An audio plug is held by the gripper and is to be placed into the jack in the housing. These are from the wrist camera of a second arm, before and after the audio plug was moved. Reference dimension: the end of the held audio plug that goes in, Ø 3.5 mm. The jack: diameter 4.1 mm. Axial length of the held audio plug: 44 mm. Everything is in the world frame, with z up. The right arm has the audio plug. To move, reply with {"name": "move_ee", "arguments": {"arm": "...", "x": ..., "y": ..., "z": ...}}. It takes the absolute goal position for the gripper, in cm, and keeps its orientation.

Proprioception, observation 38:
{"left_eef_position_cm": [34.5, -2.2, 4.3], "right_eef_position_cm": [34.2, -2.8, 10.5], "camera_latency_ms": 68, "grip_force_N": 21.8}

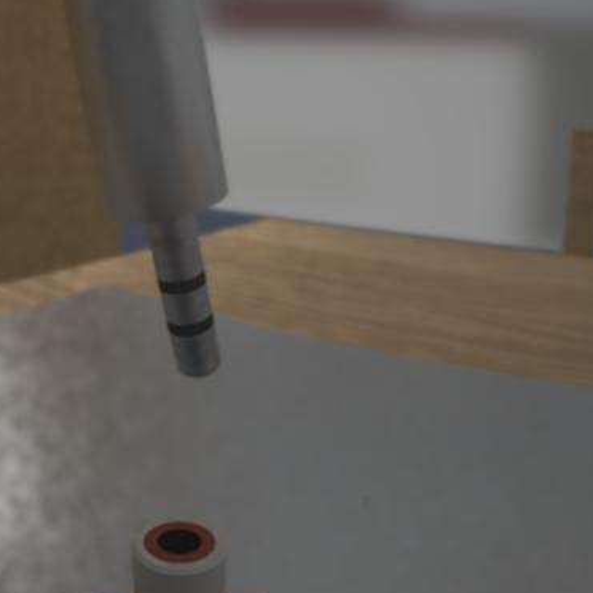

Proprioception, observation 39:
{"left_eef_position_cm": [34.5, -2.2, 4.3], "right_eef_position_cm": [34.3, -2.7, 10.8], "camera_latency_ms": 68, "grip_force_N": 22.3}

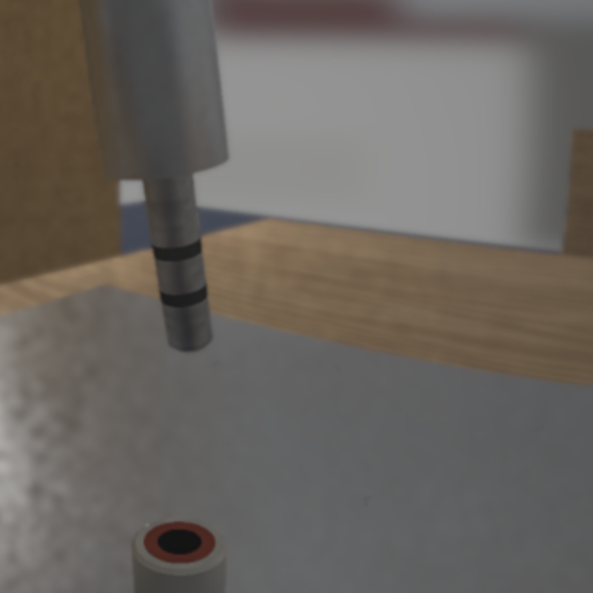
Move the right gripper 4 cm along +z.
{"name": "move_ee", "arguments": {"arm": "right", "x": 34.3, "y": -2.7, "z": 14.8}}
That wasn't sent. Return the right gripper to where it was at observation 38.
{"name": "move_ee", "arguments": {"arm": "right", "x": 34.2, "y": -2.8, "z": 10.5}}
